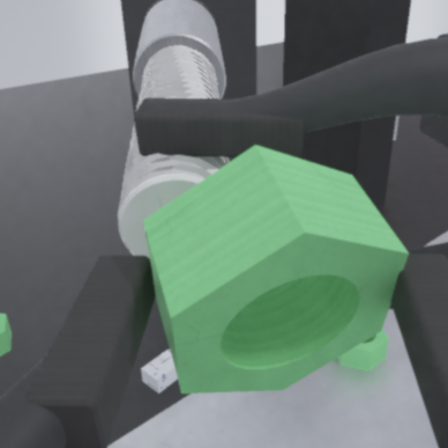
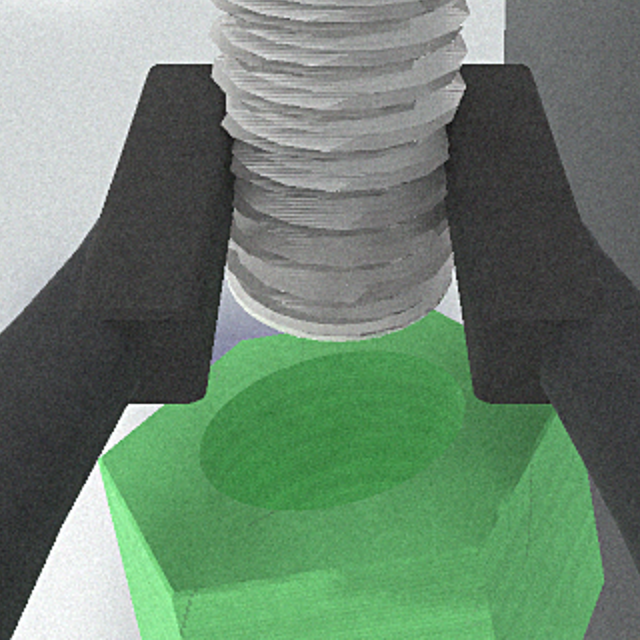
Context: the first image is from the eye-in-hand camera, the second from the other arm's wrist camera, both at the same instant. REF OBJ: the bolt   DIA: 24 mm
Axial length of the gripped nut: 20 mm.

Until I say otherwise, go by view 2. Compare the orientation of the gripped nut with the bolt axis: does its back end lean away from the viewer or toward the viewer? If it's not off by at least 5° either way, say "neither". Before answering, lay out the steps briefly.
Leading end at (331, 419)
20 mm back along its center line: (370, 612)
If it were straight, that would be at (332, 575)
The difference has a component of 42.9 px toward the viewer
At about 9.58 px/mm, that's 42.9 / 9.58 = 4.5 mm
Its back end leans asin(4.5 / 20) = 13° that way, so its leading end points away from the viewer
So: Toward
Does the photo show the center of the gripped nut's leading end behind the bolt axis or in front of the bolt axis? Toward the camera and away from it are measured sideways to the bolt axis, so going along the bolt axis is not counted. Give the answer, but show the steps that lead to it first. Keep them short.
View 2: leading end at (331, 419), bolt at (339, 270)
View 1: leading end at (251, 238), bolt at (178, 227)
Let g be the gap along the axis, d the offset away from view 2's camera, and s the offset to the right in view 2
s ≈ -0.8 mm
In view 2 it looks 13.2 mm out along the axis: 0.81 g - 0.58 d = 13.2
In view 1 it looks 13.7 mm across the axis (right is positive): -1.0 d + 0.1 s = 13.7
Solving: g = 6.4 mm, d = -13.8 mm
So: In front
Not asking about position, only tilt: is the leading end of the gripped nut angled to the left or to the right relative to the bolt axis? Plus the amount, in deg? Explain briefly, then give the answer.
Leading end at (331, 419)
20 mm back along its center line: (370, 612)
If it were straight, that would be at (332, 575)
The difference has a component of 37.4 px to the right
At about 10.28 px/mm, that's 37.4 / 10.28 = 3.6 mm
Its back end leans asin(3.6 / 20) = 10° that way, so its leading end points to the left
So: Left, 10°
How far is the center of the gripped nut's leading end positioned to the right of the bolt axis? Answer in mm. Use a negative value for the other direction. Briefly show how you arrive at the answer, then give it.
Leading end at (331, 419), bolt at (339, 270)
Gap along the axis ≈ 6.4 mm
Pushed straight on, it lands at (331, 364)
Its miss has a component of 7.9 px to the left
Scale that way ≈ 10.4 px/mm
Offset = 7.9 / 10.4 = 0.8 mm
So: -0.8
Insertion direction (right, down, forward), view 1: [-0.14, -0.56, 0.82]
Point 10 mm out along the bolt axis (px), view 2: (339, 348)
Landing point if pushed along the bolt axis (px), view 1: (248, 219)
